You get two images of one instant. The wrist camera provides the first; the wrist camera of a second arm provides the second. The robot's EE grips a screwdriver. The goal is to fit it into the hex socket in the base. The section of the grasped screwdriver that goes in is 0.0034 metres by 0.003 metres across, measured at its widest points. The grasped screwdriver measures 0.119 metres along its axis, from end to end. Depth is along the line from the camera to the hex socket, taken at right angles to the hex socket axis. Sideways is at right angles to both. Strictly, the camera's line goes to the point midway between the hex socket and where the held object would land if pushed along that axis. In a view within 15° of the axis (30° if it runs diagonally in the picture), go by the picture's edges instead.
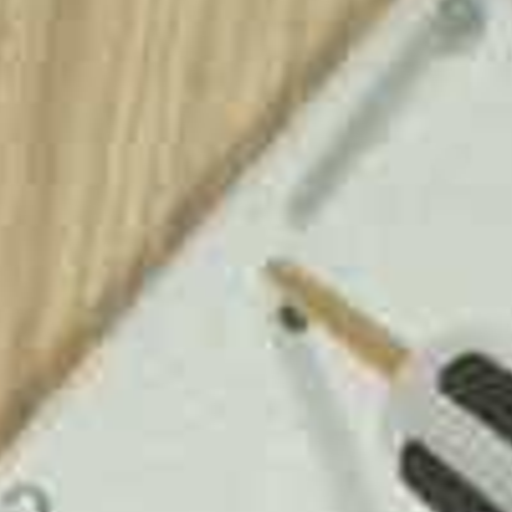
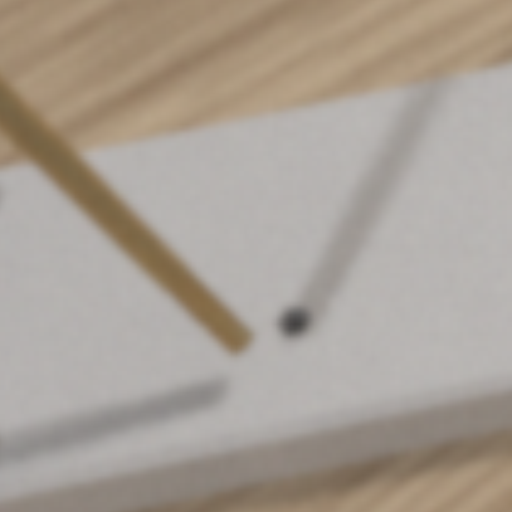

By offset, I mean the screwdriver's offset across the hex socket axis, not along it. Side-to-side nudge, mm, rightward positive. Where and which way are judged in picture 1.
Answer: 3.7 mm
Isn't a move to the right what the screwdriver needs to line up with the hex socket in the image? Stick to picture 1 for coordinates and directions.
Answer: Yes
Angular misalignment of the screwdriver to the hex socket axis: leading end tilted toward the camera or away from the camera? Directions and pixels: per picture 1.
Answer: Away
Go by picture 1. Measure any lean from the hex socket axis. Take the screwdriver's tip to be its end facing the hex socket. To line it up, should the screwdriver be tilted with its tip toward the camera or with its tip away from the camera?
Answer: Tilt it 18.0° with its tip toward the camera.
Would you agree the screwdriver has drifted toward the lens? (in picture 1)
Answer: Yes
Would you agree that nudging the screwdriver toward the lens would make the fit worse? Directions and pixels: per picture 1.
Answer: Yes
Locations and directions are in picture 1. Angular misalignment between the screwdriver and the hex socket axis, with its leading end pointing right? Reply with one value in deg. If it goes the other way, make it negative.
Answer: -20.0
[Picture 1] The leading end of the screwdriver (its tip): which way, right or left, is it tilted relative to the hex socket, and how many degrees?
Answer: Left, 20.0°
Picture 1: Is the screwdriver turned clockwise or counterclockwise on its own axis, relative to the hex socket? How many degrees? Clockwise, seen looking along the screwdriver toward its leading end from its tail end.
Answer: Unclear from this view: somewhere between 23.0° clockwise and 12.0° counterclockwise. A closer look or another angle would help.
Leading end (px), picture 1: [277, 271]
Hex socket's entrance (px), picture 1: [295, 316]
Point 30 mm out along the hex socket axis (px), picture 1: [231, 434]
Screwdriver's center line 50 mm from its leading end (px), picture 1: [458, 409]
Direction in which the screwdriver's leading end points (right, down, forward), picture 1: [-0.45, -0.14, 0.88]
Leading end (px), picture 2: [242, 344]
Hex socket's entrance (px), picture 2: [293, 321]
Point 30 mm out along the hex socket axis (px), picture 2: [201, 141]
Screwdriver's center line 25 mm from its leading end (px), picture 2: [67, 170]
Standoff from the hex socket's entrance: 4.6 mm
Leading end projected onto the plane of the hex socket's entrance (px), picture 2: [255, 367]
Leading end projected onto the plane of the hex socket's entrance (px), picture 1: [286, 256]
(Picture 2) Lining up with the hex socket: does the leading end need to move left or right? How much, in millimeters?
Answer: Right, 5.4 mm
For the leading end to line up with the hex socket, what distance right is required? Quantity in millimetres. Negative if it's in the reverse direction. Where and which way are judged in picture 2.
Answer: +5.4
